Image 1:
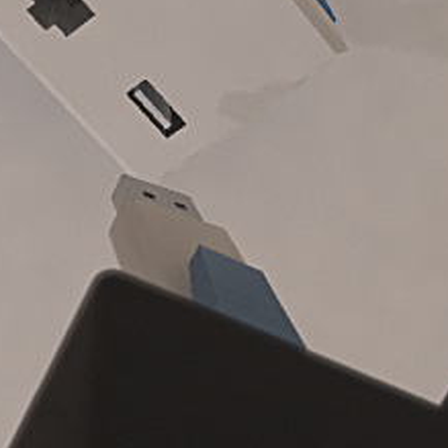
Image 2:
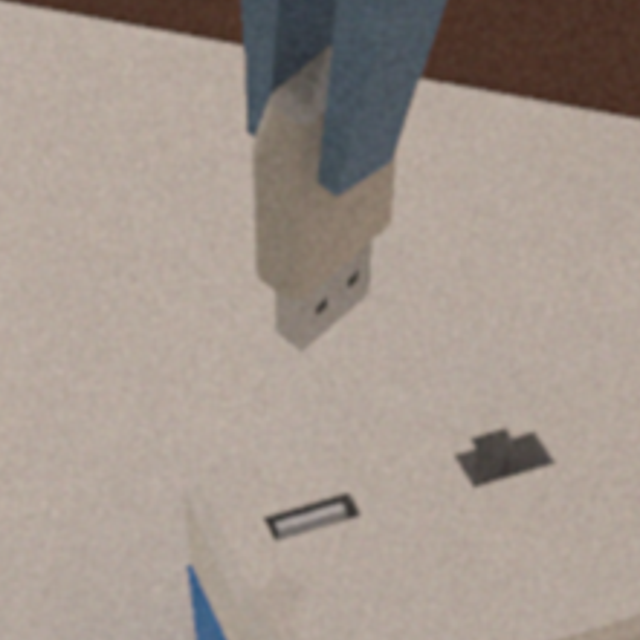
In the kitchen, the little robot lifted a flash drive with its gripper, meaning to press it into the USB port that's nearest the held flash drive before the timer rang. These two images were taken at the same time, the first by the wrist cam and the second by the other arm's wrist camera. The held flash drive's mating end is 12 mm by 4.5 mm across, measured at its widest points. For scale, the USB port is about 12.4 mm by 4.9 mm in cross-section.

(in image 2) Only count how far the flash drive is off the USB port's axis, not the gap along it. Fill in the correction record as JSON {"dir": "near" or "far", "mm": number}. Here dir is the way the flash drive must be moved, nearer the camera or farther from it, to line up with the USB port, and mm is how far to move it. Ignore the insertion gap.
{"dir": "near", "mm": 0.7}

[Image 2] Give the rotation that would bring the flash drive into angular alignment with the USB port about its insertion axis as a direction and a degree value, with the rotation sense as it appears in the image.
clockwise 26 deg

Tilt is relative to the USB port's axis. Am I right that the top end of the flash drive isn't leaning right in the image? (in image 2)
No

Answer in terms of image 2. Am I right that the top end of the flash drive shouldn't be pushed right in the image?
Yes

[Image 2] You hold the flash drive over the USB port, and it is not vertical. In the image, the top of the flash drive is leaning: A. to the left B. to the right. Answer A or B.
B

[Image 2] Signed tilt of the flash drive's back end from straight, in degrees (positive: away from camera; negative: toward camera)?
-13°

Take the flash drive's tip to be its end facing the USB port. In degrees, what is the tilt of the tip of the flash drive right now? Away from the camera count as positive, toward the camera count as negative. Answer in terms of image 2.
+13°

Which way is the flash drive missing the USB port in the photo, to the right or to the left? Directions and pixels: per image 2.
It's missing it to the right.

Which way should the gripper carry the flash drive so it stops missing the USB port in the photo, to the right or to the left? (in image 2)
It should carry it to the left.

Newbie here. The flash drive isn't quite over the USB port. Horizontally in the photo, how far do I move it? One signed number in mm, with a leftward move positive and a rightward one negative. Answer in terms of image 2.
+2.4 mm
